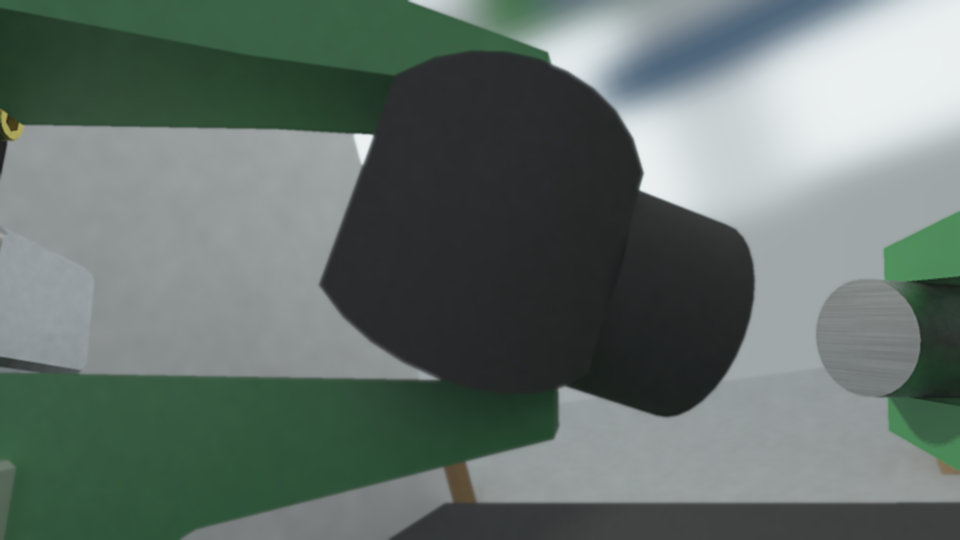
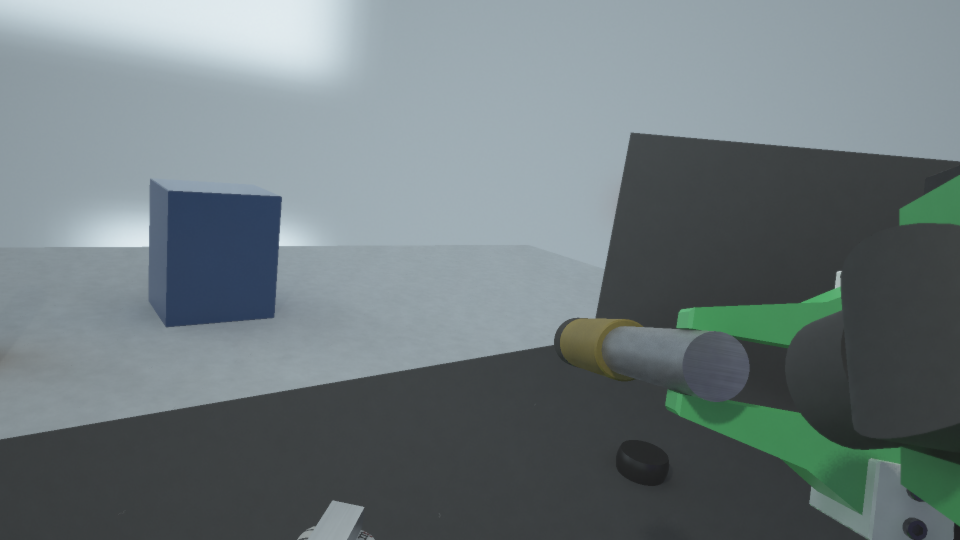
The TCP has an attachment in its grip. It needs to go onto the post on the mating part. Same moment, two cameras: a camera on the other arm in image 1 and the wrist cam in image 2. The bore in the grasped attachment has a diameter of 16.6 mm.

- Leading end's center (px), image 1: [685, 318]
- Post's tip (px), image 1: [862, 337]
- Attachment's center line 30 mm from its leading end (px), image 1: [430, 227]
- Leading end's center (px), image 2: [846, 381]
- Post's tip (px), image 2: [716, 366]
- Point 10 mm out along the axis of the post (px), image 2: [740, 370]
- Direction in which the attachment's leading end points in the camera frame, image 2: [-0.12, 0.35, 0.93]
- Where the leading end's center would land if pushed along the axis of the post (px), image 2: [744, 365]
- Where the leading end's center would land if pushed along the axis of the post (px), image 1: [910, 328]
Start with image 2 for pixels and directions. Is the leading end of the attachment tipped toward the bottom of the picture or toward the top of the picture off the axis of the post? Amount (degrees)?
Down, 16°
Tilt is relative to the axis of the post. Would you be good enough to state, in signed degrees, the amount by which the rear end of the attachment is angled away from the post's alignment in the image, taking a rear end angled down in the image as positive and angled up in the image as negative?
-16°
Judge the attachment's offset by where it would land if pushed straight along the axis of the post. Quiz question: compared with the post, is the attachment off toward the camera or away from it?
Away from it
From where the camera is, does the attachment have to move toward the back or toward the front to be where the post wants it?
front
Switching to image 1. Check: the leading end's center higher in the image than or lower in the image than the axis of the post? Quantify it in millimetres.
Higher, 1.4 mm
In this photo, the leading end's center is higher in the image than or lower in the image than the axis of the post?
Higher
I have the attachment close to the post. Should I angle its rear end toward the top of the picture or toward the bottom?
Bottom
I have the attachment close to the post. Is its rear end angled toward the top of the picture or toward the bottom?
Top
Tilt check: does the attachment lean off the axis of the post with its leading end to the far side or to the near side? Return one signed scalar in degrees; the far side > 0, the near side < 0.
-1
